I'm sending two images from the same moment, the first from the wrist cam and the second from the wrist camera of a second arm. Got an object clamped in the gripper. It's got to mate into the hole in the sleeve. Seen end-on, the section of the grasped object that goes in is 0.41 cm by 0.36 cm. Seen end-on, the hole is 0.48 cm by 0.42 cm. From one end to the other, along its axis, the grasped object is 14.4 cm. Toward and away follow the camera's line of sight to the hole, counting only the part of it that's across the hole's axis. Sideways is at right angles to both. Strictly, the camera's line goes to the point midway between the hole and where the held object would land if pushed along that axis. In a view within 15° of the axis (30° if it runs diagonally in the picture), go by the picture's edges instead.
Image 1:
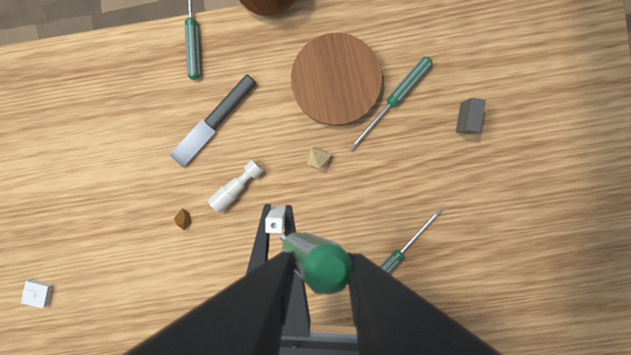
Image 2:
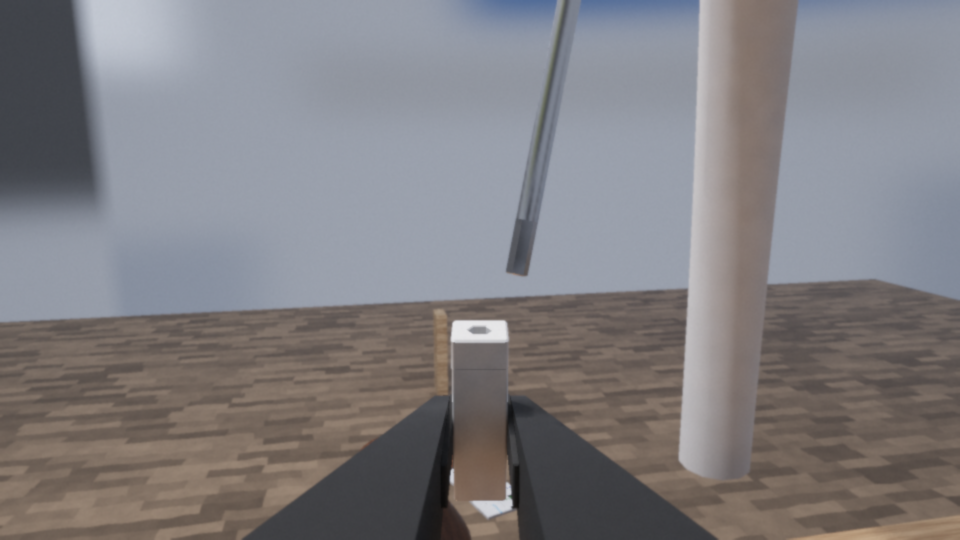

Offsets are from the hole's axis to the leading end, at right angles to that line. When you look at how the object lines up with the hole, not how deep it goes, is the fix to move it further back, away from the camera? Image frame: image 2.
Yes
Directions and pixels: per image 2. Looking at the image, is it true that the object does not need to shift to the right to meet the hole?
Yes
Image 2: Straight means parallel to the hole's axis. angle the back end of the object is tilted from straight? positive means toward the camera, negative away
-15°
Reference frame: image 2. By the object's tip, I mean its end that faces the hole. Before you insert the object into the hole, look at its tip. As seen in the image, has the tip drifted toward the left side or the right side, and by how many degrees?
The left side, 10 degrees
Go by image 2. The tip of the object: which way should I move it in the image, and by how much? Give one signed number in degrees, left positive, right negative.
-10°
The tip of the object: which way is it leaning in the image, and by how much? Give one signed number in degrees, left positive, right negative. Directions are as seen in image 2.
10°
